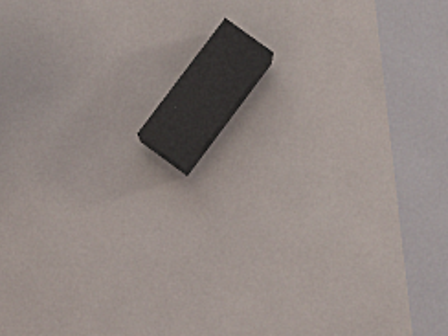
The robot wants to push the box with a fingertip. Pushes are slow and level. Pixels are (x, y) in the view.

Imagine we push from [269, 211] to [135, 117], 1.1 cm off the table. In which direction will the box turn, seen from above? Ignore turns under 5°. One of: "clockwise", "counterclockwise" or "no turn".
clockwise
